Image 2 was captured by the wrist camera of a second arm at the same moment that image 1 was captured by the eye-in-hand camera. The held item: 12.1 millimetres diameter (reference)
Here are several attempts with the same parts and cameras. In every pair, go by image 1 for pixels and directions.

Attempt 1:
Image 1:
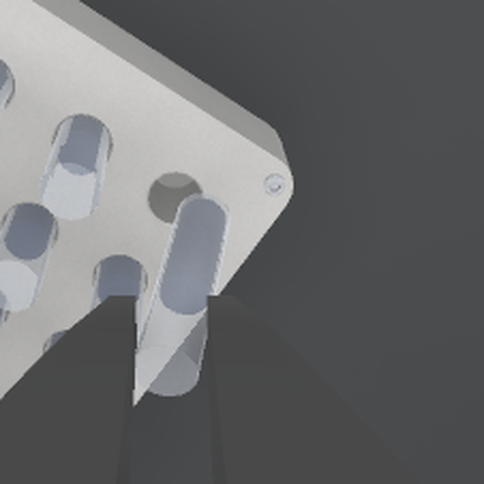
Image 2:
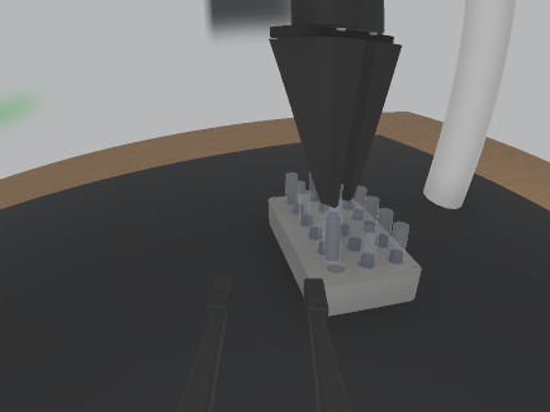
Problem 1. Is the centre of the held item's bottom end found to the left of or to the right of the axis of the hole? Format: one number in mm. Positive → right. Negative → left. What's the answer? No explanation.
6.6
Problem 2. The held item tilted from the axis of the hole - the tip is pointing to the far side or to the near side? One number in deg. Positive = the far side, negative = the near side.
-9

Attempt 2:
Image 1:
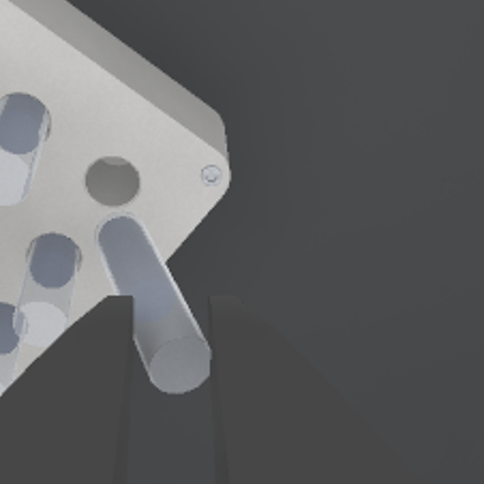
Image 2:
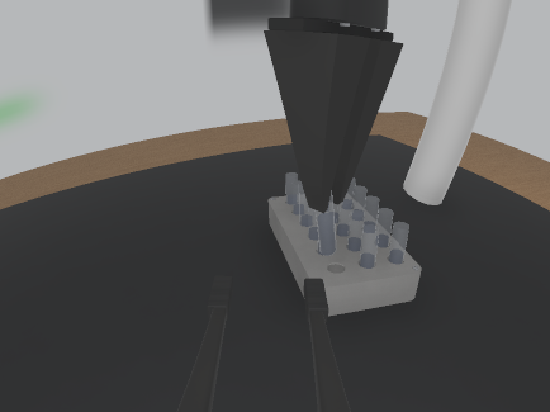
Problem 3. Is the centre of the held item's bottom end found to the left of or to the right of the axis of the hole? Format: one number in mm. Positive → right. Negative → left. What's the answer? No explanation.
2.9
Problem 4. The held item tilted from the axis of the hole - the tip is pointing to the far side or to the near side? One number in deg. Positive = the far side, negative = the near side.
3
